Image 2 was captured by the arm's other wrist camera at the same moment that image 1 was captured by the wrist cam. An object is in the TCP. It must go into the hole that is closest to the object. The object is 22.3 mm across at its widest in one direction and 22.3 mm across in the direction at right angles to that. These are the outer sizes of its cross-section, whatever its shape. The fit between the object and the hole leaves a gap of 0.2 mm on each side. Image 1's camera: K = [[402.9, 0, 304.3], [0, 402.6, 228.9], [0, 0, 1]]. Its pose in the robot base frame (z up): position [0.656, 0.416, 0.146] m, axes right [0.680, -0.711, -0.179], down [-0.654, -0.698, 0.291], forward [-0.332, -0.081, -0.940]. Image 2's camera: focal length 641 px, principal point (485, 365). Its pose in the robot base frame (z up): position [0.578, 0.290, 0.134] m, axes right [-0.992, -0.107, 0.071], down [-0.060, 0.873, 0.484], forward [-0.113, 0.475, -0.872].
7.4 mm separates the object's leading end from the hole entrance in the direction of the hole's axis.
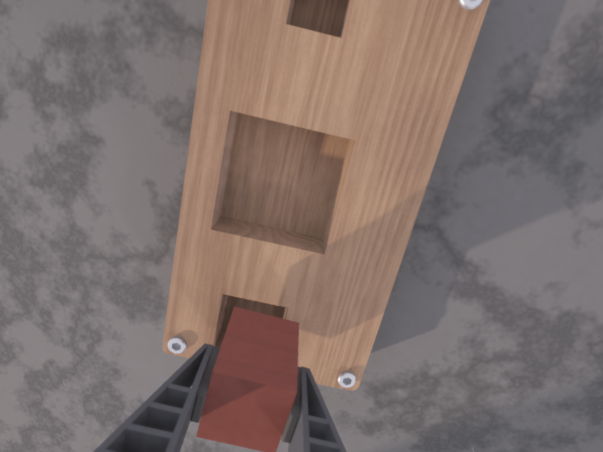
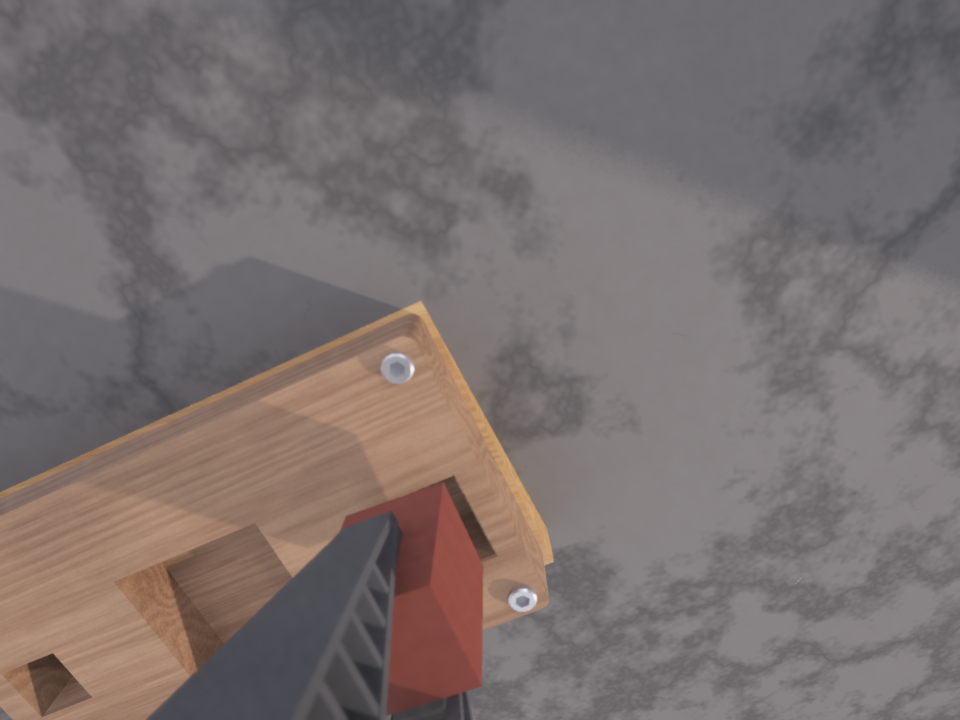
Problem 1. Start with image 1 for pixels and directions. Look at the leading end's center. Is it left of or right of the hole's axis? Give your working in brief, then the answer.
Leading end at (258, 341), hole at (249, 328)
Gap along the axis ≈ 7.4 mm
Pushed straight in, it lands at (261, 329)
Its miss has a component of 11.7 px right
Scale that way ≈ 2.8 px/mm
Offset = 11.7 / 2.8 = 4.2 mm
Answer: right
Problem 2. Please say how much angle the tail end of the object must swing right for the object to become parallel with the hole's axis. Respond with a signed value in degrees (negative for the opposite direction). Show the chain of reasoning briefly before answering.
Leading end at (258, 341)
30 mm back along its center line: (246, 408)
If it were straight, that would be at (244, 407)
The difference has a component of 1.7 px right
At about 3.7 px/mm, that's 1.7 / 3.7 = 0.5 mm
Its tail end leans asin(0.5 / 30) = 1° that way, so its leading end points left
Answer: -1
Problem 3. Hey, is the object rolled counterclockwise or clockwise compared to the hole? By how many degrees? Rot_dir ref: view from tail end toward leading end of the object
clockwise, 3 degrees
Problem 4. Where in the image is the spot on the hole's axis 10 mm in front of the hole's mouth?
(245, 345)
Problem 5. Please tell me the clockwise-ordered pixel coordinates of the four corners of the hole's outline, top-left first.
(223, 294), (287, 308), (274, 360), (213, 348)
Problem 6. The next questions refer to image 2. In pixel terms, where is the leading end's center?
(415, 541)
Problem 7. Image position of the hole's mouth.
(429, 534)
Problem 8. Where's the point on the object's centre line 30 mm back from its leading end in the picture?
(396, 646)
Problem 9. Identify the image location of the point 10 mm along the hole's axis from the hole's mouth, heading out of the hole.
(425, 563)
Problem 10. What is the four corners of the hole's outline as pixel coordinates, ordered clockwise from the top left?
(361, 513), (452, 476), (495, 555), (407, 589)
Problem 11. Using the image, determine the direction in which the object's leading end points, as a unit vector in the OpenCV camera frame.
[0.00, -0.33, 0.94]
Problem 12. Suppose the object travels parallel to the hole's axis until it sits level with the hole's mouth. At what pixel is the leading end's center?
(418, 521)
